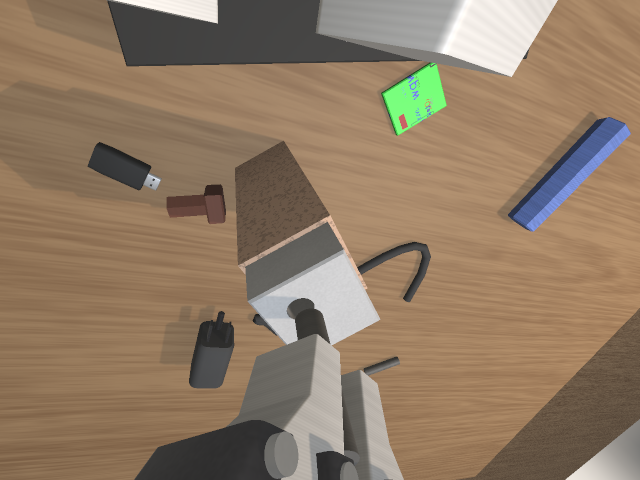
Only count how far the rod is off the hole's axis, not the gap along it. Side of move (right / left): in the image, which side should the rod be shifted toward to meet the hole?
Left
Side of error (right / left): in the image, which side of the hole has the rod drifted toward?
Right
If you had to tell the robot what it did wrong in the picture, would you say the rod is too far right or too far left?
I'd say it's too far right.
